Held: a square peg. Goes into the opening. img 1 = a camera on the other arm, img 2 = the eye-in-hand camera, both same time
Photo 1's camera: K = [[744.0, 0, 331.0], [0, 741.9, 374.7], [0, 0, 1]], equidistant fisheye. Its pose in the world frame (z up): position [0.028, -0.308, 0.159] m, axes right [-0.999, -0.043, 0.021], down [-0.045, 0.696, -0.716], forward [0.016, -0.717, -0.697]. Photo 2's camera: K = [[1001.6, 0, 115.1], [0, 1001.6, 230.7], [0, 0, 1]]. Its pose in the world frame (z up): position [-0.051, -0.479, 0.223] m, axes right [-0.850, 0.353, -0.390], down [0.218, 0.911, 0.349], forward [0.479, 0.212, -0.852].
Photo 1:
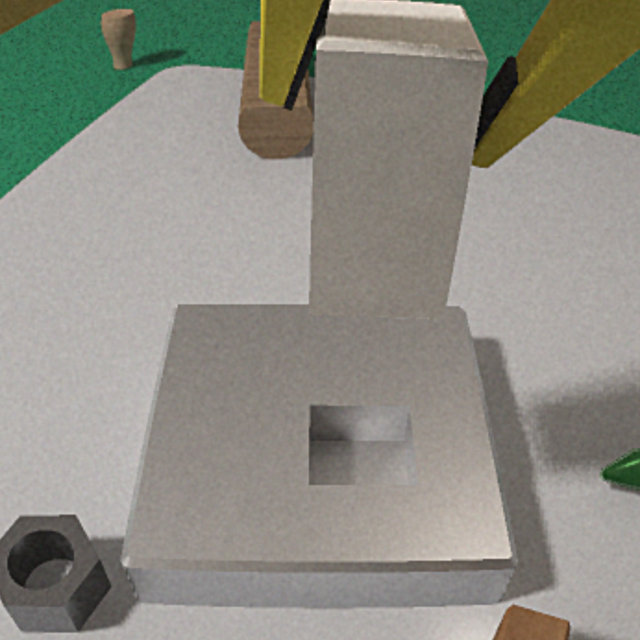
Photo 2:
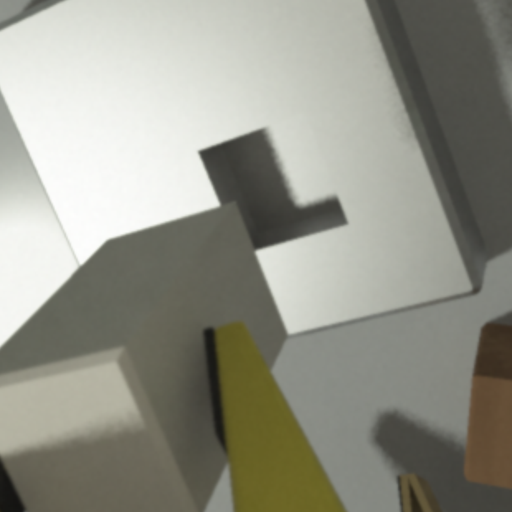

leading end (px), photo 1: (374, 279)
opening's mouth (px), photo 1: (361, 443)
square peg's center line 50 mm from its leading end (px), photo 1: (396, 42)
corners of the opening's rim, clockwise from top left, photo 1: (309, 405), (409, 405), (418, 484), (308, 484)
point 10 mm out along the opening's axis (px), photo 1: (363, 416)
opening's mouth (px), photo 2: (271, 186)
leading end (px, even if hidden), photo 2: (198, 282)
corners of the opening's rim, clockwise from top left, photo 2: (197, 150), (304, 112), (348, 224), (240, 255)
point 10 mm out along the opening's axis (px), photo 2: (259, 201)
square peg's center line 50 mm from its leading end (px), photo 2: (87, 438)
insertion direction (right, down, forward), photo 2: [0.39, -0.35, 0.85]
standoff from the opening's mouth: 51.6 mm
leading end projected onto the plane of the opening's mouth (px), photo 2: (273, 190)
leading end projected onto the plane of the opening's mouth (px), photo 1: (361, 446)
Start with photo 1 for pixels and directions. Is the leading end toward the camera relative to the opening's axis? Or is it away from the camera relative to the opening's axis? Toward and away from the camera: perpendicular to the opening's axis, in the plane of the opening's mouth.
toward
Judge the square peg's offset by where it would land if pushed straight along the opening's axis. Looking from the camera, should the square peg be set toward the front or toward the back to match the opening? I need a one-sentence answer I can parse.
It should be set toward the back.
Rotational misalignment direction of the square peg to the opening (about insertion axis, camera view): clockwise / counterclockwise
clockwise
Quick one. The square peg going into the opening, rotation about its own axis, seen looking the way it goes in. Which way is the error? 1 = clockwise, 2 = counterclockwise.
1
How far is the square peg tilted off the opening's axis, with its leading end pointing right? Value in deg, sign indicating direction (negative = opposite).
-1
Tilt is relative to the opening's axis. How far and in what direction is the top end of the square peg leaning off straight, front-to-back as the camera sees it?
2° toward the camera
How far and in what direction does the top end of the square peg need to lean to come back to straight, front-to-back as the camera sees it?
2° away from the camera
